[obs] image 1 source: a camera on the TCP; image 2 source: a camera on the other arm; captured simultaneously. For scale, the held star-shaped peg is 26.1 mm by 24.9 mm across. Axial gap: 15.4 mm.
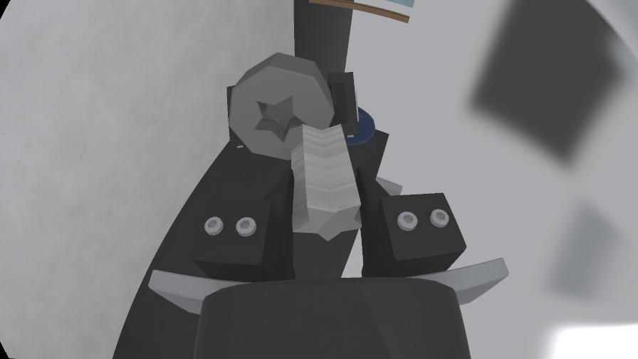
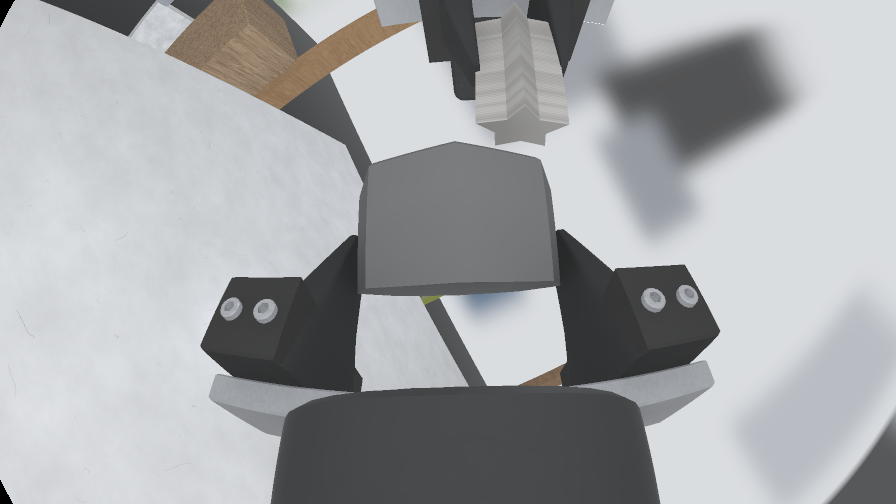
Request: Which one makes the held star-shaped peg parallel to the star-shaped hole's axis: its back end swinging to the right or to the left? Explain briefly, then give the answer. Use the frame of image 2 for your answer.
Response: Leading end at (522, 130)
30 mm back along its center line: (516, 52)
If it were straight, that would be at (509, 57)
The difference has a component of 6.1 px to the right
At about 3.02 px/mm, that's 6.1 / 3.02 = 2.0 mm
Its back end leans asin(2.0 / 30) = 4° that way, so its leading end points to the left
Answer: left
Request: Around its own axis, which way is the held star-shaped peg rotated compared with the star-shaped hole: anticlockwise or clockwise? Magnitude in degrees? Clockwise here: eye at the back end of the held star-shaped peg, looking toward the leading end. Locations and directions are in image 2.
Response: clockwise, 8 degrees
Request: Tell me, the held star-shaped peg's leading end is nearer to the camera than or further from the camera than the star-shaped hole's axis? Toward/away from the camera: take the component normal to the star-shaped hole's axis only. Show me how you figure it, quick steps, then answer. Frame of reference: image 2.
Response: Image 2: leading end at (522, 130), star-shaped hole at (453, 187)
Image 1: leading end at (320, 143), star-shaped hole at (277, 120)
Let g be the gap along the axis, d the offset away from image 2's camera, and s the offset to the right in image 2
s ≈ 20.8 mm
In image 2 it looks 16.4 mm out along the axis: 0.93 g - 0.37 d + 0.05 s = 16.4
In image 1 it looks 5.6 mm out along the axis: 0.51 g - 0.83 d - 0.23 s = 5.6
Solving: g = 15.3 mm, d = -3.1 mm
Answer: nearer
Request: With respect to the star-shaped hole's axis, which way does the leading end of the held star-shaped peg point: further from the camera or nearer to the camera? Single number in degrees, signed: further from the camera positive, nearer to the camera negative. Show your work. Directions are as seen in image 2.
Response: Leading end at (522, 130)
30 mm back along its center line: (516, 52)
If it were straight, that would be at (509, 57)
The difference has a component of 5.0 px nearer to the camera
At about 2.04 px/mm, that's 5.0 / 2.04 = 2.5 mm
Its back end leans asin(2.5 / 30) = 5° that way, so its leading end points further from the camera
Answer: 5
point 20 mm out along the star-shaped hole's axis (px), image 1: (272, 143)
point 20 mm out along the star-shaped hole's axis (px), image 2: (451, 127)
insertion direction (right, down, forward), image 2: [0.04, 0.98, -0.17]
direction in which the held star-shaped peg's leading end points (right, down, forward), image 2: [-0.02, 1.00, -0.08]
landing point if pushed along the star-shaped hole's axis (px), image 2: (528, 178)
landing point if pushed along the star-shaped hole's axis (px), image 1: (319, 126)
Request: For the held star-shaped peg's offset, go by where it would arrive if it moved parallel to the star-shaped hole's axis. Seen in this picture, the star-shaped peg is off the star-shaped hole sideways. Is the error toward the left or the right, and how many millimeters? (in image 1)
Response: Toward the right, 21.0 mm
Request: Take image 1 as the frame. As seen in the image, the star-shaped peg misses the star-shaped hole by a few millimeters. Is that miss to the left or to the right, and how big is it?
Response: To the right, 21.0 mm
